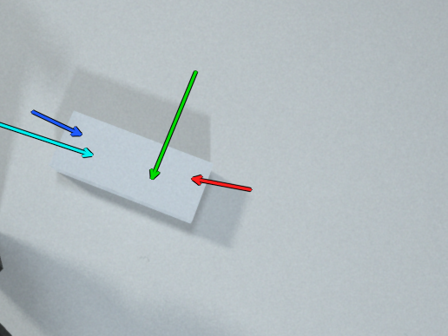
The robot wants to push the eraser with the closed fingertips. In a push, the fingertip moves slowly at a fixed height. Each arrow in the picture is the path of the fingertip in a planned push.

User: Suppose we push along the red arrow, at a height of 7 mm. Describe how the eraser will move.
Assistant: It slides along with almost no turn.
